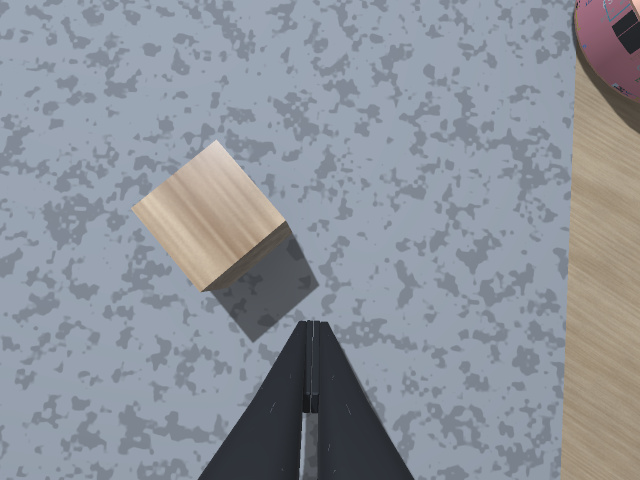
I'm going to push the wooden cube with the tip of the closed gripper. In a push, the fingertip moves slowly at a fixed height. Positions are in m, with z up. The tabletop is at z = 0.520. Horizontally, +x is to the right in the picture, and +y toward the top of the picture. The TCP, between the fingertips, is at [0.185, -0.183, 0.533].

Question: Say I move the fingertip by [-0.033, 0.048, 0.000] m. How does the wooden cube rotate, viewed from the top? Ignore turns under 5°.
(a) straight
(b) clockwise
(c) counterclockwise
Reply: c
